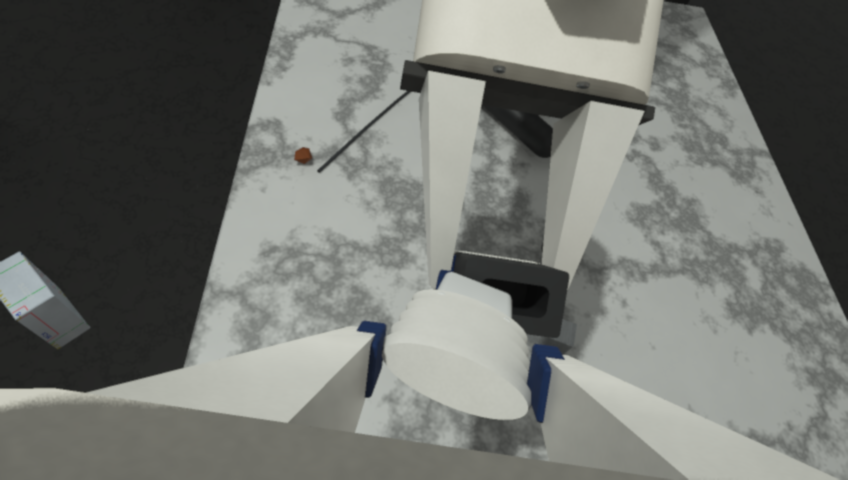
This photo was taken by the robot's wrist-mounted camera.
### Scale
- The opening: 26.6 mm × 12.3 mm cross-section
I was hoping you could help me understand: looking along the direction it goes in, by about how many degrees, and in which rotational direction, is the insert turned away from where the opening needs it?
11° clockwise

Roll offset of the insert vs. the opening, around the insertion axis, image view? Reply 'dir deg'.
cw 11
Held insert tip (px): [474, 295]

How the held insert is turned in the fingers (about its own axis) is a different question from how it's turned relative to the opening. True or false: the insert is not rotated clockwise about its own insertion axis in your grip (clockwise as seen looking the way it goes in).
False

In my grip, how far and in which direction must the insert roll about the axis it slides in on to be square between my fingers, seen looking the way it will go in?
13° counterclockwise
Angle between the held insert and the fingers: 7°

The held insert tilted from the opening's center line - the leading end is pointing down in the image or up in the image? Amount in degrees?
6° up

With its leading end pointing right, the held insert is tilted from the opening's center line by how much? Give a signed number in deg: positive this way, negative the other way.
15

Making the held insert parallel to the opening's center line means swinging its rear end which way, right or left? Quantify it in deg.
15° right
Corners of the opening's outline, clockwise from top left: [482, 277], [550, 287], [545, 319], [476, 309]

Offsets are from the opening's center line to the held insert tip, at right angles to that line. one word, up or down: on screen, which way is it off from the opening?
up
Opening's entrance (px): [513, 298]
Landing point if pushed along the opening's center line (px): [473, 294]
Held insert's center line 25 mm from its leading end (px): [469, 317]
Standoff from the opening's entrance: 3.3 mm
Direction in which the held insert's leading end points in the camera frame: [0.17, -0.15, 0.97]
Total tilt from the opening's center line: 16°
